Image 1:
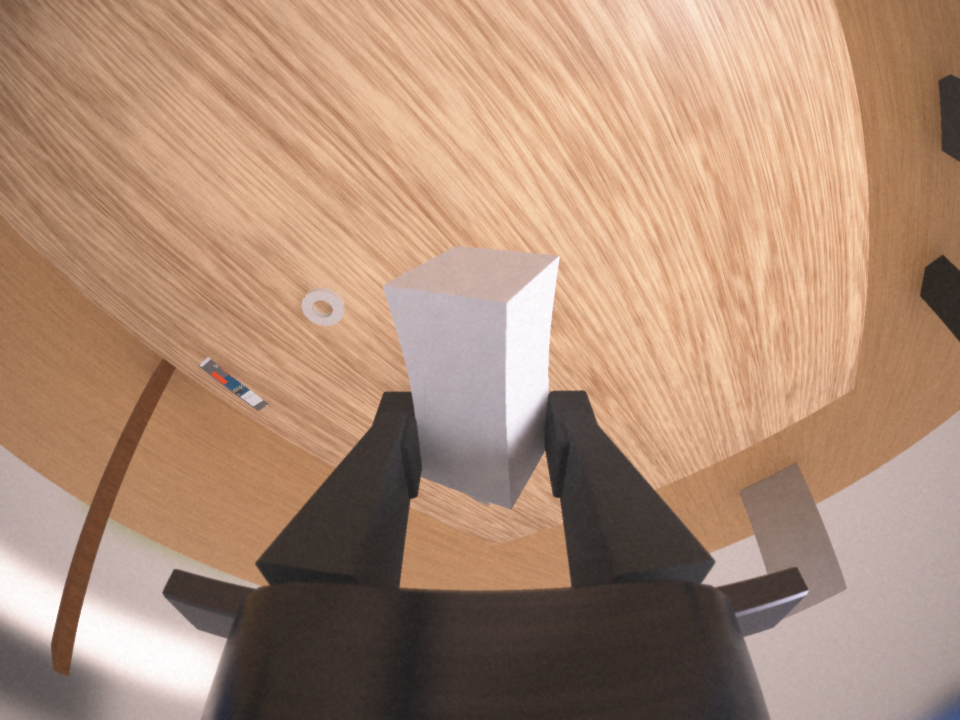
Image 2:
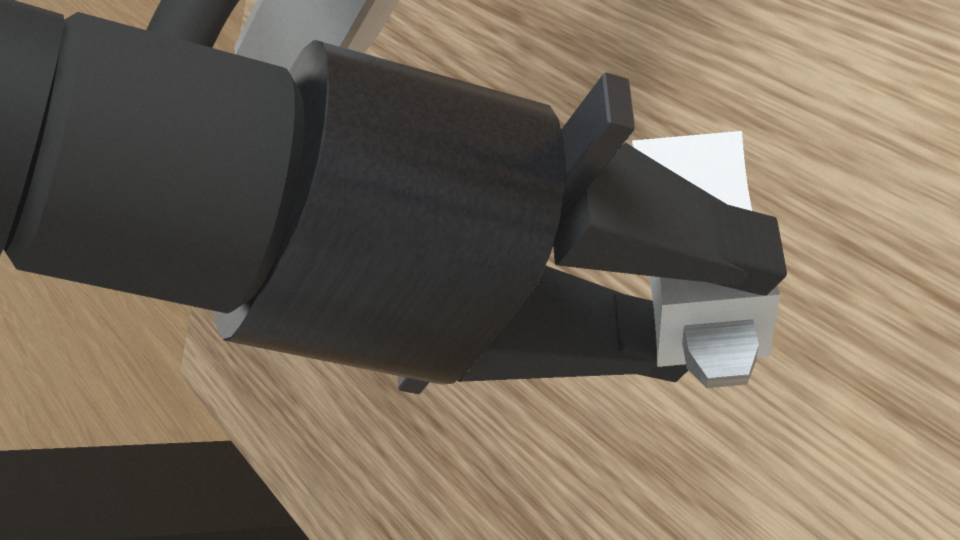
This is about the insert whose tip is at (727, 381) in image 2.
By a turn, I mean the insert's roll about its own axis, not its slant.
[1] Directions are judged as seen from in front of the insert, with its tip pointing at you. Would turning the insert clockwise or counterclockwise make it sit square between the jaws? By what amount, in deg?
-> Clockwise, 27.1 deg
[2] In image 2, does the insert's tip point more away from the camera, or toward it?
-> Toward
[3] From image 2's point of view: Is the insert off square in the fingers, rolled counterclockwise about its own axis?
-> Yes
